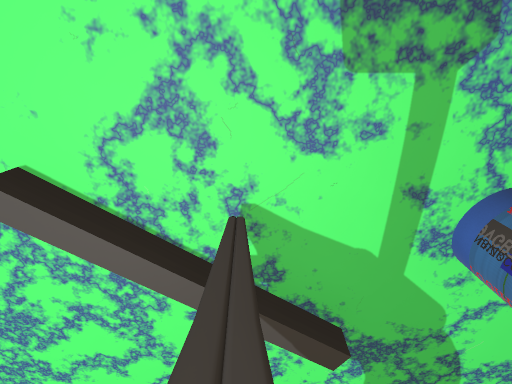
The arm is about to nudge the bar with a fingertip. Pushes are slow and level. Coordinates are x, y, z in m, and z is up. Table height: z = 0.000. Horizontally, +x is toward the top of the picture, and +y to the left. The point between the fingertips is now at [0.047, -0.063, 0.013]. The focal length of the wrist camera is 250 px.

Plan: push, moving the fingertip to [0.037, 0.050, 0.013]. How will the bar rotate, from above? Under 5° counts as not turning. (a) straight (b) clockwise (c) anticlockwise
c
